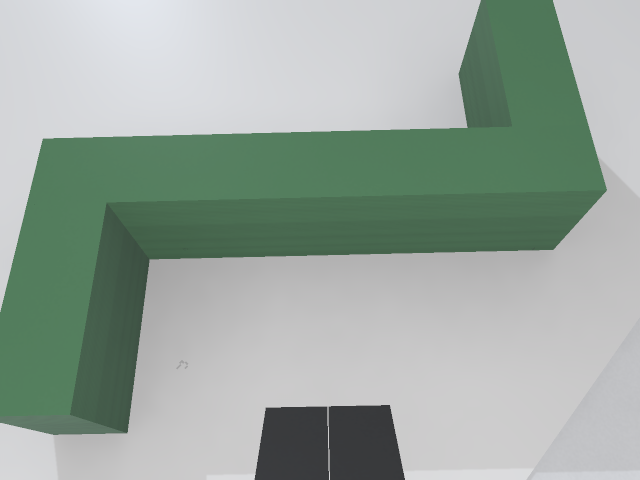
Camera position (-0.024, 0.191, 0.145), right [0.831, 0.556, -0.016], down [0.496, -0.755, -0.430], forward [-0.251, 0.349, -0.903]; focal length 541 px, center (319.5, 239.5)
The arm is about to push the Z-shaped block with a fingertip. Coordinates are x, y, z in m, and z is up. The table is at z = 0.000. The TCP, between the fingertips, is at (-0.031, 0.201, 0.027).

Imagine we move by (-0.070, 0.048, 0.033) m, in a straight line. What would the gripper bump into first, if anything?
Nothing

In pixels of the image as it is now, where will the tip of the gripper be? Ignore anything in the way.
(177, 24)
